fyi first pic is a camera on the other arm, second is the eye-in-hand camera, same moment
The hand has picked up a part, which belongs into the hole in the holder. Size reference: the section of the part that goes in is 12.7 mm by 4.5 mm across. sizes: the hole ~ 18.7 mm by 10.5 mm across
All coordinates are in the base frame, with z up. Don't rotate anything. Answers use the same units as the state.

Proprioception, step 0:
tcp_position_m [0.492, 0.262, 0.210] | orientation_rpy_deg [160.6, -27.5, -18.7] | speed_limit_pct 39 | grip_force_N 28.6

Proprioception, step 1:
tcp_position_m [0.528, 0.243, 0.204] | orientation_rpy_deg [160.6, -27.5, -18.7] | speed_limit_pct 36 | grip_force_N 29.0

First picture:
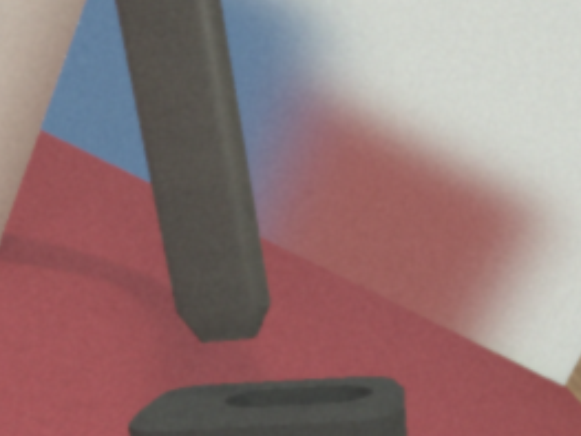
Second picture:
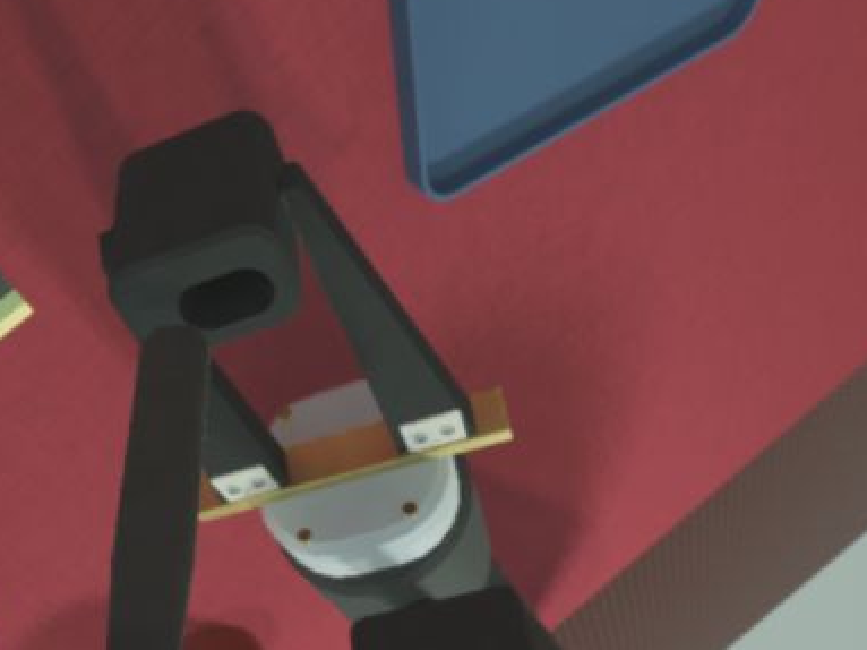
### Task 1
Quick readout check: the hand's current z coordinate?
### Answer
0.204 m
